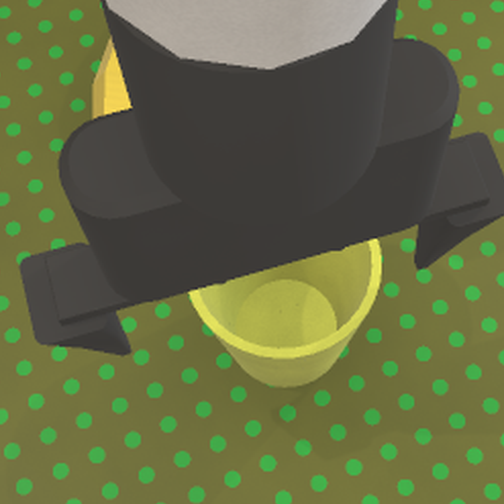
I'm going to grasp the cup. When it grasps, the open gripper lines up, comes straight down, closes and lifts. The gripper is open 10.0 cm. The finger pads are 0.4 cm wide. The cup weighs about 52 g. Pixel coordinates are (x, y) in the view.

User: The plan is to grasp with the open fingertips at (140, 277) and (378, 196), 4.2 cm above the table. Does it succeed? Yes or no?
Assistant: No
